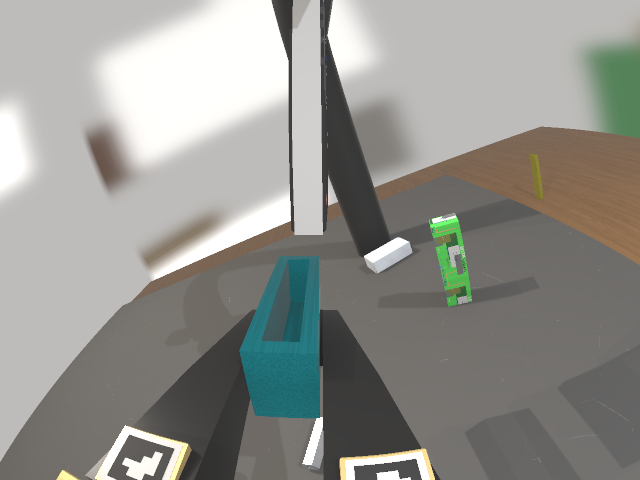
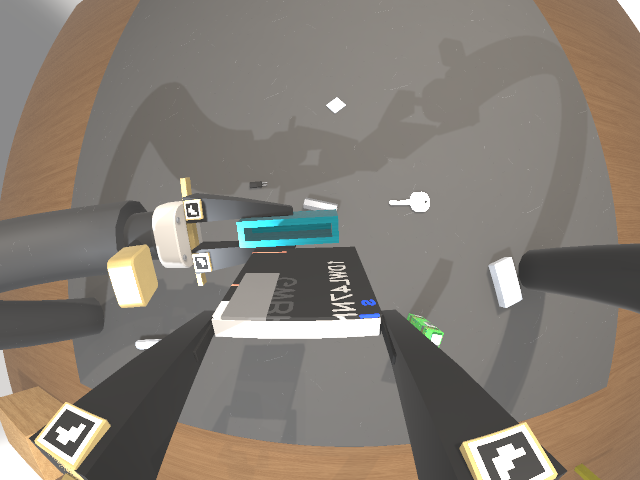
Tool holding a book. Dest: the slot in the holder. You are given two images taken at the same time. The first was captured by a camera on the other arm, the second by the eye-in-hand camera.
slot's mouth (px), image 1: (292, 288)
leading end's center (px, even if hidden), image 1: (315, 214)
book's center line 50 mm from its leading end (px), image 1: (313, 97)
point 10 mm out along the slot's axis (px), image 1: (290, 265)
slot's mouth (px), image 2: (287, 232)
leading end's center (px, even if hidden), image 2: (304, 254)
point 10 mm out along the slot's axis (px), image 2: (285, 235)
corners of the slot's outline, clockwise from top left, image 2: (243, 228), (331, 222), (332, 236), (245, 241)
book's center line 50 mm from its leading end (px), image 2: (301, 285)
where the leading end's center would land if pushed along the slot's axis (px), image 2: (306, 242)
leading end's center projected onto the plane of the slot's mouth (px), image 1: (316, 274)

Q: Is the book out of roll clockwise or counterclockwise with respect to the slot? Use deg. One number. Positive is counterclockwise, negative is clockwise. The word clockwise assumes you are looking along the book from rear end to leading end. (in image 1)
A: -2

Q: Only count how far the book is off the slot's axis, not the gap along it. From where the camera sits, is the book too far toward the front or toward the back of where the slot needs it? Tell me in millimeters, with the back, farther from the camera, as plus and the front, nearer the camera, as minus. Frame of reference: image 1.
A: +14 mm

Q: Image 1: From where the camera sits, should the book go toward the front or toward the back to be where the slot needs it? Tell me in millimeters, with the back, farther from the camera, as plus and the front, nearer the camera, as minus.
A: -14 mm

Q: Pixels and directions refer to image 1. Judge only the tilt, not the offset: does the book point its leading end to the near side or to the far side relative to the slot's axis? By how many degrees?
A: near side, 1°

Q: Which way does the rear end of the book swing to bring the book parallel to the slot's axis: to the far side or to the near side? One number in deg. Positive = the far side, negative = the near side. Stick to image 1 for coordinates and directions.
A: -1
